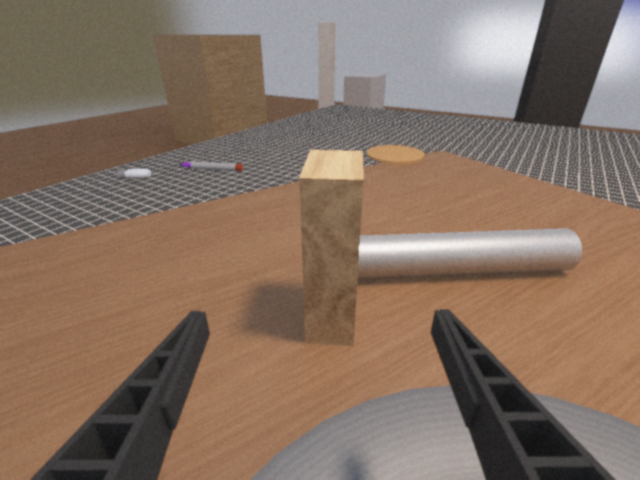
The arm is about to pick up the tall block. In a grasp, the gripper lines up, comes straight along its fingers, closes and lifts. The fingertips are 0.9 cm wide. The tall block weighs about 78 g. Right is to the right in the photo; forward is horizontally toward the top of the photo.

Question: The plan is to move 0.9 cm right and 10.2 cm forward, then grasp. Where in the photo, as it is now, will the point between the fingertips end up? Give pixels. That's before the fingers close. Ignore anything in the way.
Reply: (335, 192)

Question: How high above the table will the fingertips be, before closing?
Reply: 8.2 cm

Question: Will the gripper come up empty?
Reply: No

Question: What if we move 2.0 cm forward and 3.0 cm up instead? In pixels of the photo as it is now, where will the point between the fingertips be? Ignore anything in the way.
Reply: (319, 202)

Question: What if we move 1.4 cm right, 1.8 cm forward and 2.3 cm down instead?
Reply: (356, 334)

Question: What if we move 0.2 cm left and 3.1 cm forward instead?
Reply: (315, 263)

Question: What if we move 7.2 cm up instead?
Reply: (318, 55)
